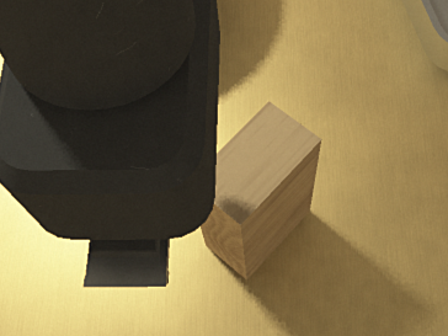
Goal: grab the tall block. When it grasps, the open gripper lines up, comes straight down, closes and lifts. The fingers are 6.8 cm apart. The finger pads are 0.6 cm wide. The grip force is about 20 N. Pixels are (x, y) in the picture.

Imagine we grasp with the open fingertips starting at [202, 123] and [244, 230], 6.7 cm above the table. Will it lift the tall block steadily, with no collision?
No.
